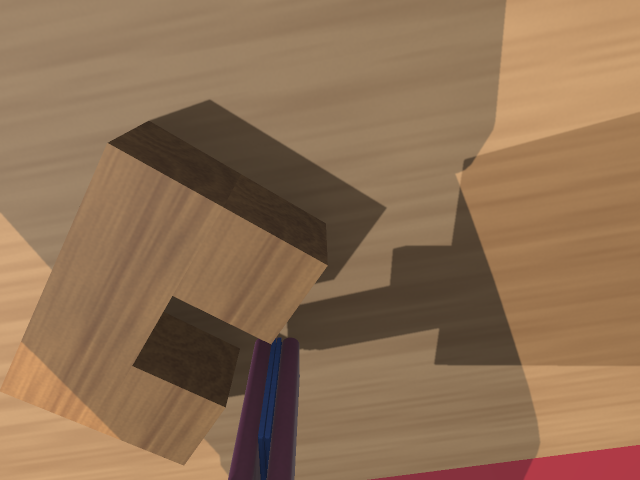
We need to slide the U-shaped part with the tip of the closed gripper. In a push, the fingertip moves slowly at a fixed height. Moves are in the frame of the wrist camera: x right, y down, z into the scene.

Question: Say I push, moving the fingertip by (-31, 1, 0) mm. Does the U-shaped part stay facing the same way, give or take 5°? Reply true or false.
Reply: false
